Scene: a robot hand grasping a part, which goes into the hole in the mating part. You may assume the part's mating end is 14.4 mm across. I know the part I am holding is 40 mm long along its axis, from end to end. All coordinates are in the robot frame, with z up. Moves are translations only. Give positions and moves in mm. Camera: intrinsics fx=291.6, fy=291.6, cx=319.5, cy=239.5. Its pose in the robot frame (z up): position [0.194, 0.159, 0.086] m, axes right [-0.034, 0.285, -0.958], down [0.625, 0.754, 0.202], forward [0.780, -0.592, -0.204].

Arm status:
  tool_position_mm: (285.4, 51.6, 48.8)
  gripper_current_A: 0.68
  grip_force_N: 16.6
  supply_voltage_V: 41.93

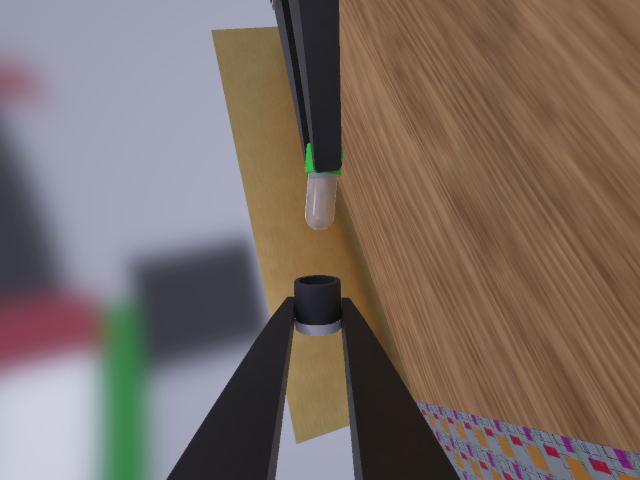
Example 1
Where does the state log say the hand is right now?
(285.4, 51.6, 48.8)
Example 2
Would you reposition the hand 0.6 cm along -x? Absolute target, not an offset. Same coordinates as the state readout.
(279.4, 51.6, 48.8)
